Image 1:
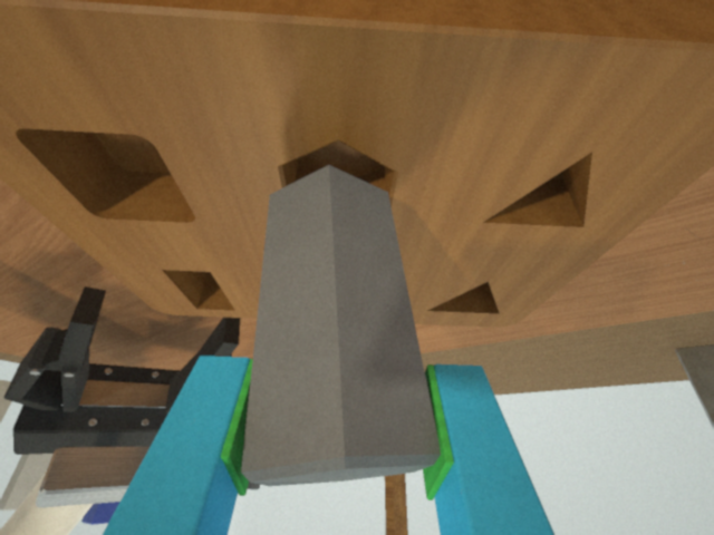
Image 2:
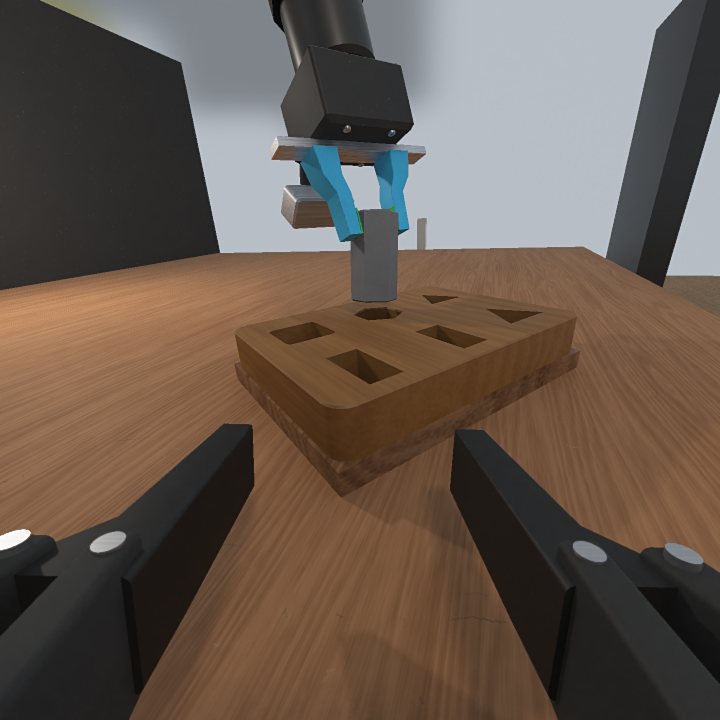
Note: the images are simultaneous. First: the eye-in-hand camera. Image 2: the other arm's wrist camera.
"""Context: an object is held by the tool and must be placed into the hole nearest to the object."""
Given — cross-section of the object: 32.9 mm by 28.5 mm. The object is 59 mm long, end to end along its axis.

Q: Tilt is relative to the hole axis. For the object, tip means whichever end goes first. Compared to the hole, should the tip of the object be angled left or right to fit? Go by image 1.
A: Right.

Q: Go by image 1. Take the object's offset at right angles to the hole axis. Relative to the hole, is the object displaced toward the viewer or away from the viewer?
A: Toward the viewer

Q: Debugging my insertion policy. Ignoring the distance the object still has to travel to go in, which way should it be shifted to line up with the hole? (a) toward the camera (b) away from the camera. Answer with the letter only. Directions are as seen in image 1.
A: b
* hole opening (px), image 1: (338, 194)
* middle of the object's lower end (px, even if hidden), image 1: (330, 214)
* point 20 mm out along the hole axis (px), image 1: (334, 252)
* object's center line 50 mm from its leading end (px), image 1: (340, 418)
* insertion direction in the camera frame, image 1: [0.02, -0.85, 0.52]
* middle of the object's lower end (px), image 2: (374, 300)
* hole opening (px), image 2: (378, 313)
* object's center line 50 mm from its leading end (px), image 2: (374, 225)
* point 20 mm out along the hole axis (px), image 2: (377, 285)
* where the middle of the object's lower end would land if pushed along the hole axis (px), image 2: (374, 313)
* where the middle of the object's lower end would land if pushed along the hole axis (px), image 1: (332, 188)

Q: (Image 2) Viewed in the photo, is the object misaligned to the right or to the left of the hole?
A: Left

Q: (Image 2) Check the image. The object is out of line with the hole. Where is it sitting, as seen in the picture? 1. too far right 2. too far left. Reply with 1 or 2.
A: 2
